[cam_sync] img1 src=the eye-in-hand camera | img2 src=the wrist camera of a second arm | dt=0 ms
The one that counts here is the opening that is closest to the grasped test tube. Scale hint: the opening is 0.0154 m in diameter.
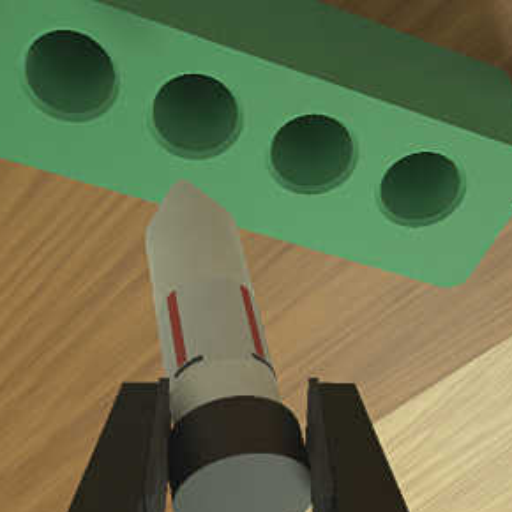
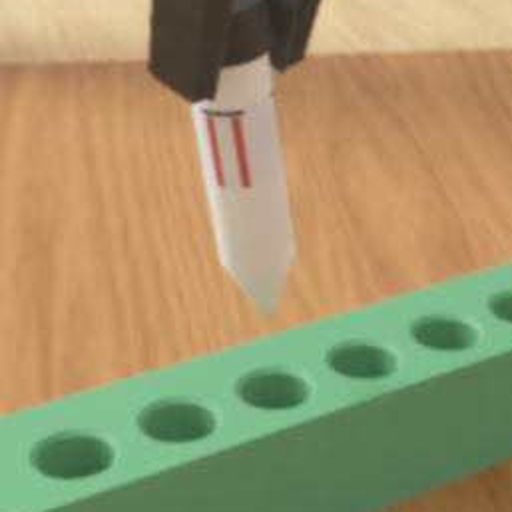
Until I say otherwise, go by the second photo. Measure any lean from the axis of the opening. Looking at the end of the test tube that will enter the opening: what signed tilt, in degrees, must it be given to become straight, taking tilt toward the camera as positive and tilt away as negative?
7°

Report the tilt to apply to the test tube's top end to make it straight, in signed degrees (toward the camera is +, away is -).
-7°

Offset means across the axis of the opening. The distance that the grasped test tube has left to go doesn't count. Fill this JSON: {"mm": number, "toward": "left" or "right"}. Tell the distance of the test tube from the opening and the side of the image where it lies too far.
{"mm": 1.2, "toward": "left"}

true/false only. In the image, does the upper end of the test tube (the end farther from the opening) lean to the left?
true

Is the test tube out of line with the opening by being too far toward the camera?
No

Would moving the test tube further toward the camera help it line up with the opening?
Yes

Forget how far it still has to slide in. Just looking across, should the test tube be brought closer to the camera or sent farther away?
closer
